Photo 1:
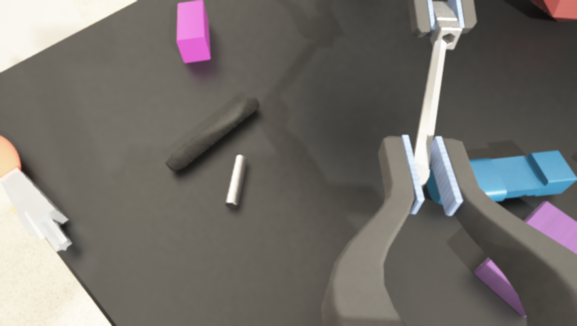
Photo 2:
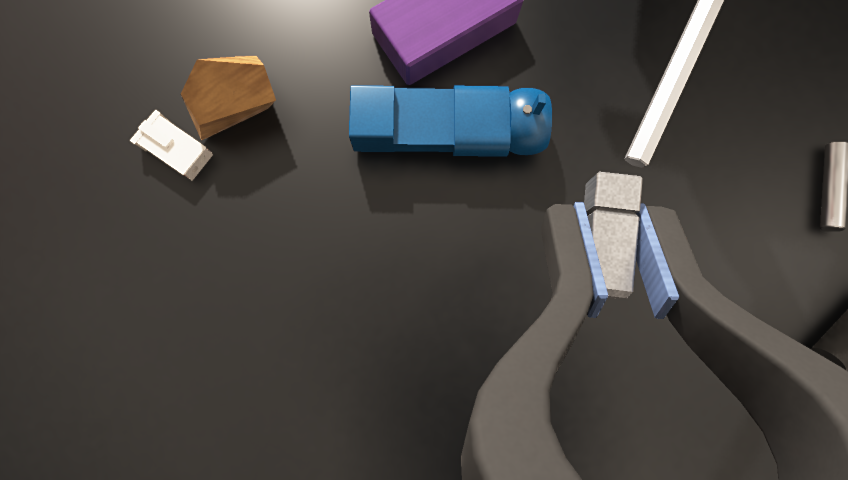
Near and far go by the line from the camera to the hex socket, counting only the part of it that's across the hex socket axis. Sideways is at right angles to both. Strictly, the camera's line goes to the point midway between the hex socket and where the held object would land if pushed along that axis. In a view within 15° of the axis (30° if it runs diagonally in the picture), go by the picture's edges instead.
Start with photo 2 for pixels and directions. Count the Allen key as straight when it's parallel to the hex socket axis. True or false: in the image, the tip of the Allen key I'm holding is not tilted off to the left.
False
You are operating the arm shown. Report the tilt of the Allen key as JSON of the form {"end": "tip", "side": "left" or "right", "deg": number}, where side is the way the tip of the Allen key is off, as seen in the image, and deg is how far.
{"end": "tip", "side": "left", "deg": 18}
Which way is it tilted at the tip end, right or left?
left
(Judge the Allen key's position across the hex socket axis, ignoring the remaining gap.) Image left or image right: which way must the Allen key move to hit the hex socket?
Image left
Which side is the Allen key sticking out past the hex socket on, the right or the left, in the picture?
right
